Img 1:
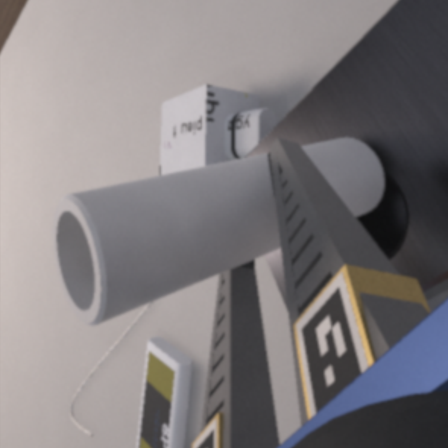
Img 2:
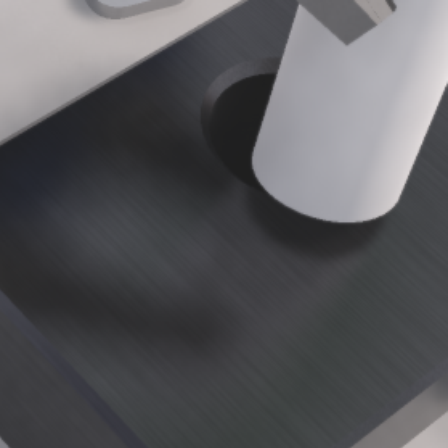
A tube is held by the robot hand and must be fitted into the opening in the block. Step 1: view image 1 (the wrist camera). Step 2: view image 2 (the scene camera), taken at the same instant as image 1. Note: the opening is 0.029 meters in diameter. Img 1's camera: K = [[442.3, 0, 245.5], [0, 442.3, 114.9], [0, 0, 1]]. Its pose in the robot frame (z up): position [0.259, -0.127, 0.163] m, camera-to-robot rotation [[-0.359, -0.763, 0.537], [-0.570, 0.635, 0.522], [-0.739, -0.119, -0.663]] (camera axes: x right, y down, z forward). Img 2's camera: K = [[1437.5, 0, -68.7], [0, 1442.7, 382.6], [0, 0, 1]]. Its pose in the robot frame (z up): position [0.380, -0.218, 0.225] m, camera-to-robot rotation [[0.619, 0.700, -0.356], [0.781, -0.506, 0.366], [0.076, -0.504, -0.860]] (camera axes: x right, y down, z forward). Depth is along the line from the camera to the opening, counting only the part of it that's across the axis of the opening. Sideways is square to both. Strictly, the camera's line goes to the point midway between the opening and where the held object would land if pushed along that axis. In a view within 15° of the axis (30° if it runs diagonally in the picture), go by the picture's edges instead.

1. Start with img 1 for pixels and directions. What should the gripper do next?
Swing the tube's back end 12 deg up in the image, pivoting on its tip. Move the tube 12.2 mm down in the image and 2.1 mm closer to the camera. Then guide it straight in.
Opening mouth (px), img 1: (361, 213)
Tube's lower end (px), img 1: (349, 175)
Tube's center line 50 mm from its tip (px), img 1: (234, 211)
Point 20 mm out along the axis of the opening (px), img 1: (323, 215)
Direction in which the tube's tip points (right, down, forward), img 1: [0.74, -0.09, 0.66]
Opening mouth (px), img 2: (293, 127)
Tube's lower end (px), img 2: (326, 172)
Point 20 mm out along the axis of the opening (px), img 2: (328, 47)
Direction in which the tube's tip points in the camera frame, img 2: [-0.08, 0.67, 0.74]
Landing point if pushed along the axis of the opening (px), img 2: (321, 182)
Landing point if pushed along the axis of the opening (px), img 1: (354, 176)
